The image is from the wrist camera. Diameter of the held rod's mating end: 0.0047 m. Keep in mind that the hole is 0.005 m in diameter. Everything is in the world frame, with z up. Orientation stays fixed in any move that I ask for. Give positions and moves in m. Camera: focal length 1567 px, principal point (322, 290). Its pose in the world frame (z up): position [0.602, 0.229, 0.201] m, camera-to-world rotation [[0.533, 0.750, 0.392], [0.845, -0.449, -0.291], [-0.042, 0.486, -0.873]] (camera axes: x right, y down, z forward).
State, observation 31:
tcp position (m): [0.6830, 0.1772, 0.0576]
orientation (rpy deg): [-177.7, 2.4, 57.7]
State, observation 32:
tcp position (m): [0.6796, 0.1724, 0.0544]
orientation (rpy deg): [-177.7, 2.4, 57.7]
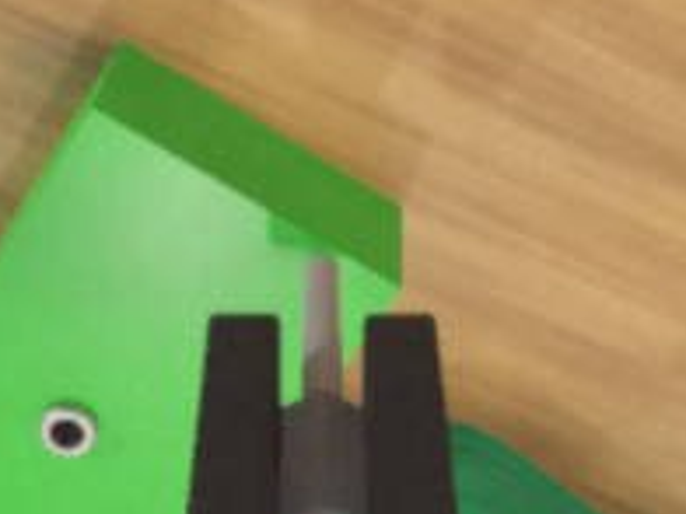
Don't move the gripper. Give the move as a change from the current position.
[0.0000, 0.0000, 0.0000]

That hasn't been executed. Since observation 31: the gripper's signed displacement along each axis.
[-0.0034, -0.0048, -0.0032]
